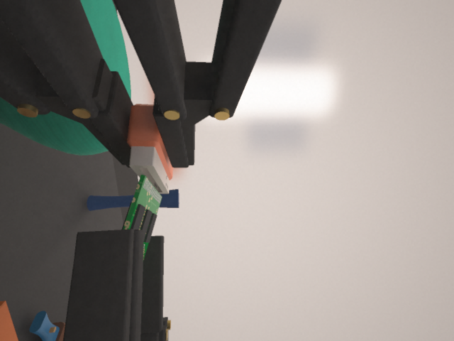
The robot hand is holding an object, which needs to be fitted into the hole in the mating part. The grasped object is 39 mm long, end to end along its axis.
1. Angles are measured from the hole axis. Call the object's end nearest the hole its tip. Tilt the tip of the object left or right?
Left

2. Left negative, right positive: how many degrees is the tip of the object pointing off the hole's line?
12°
